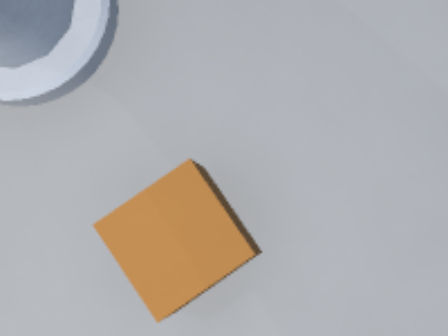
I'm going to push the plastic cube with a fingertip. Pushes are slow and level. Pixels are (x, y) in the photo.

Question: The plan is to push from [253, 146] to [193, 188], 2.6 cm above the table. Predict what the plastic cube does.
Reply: It slides, and turns counterclockwise by about 25° (seen from above).

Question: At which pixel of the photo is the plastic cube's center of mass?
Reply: [182, 239]

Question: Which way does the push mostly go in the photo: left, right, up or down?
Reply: left
